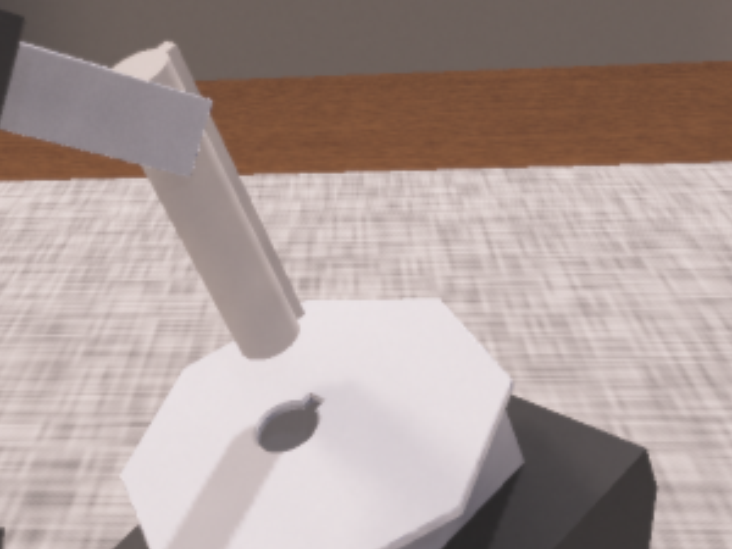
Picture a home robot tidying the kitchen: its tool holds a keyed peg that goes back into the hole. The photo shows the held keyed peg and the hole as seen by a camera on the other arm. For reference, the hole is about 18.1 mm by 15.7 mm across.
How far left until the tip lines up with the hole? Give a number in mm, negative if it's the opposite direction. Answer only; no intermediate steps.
6.1
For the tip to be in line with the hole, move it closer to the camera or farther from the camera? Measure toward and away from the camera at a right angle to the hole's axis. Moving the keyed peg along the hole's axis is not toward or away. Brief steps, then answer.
Tip at (269, 337), hole at (286, 426)
Gap along the axis ≈ 16.0 mm
Pushed straight in, it lands at (292, 384)
Its miss has a component of 34.3 px farther from the camera
Scale that way ≈ 2.63 px/mm
Offset = 34.3 / 2.63 = 13.0 mm
=> closer
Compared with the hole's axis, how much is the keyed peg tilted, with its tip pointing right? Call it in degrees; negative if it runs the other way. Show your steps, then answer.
Tip at (269, 337)
50 mm back along its center line: (184, 170)
If it were straight, that would be at (186, 170)
The difference has a component of 1.3 px left
At about 4.67 px/mm, that's 1.3 / 4.67 = 0.3 mm
Its tail end leans asin(0.3 / 50) = 0° that way
=> 0
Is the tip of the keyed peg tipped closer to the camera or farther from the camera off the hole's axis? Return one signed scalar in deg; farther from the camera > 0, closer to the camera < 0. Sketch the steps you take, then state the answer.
Tip at (269, 337)
50 mm back along its center line: (184, 170)
If it were straight, that would be at (186, 170)
The difference has a component of 1.3 px farther from the camera
At about 2.22 px/mm, that's 1.3 / 2.22 = 0.6 mm
Its tail end leans asin(0.6 / 50) = 1° that way, so its tip points closer to the camera
=> -1
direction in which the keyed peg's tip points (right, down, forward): [0.42, 0.68, 0.59]
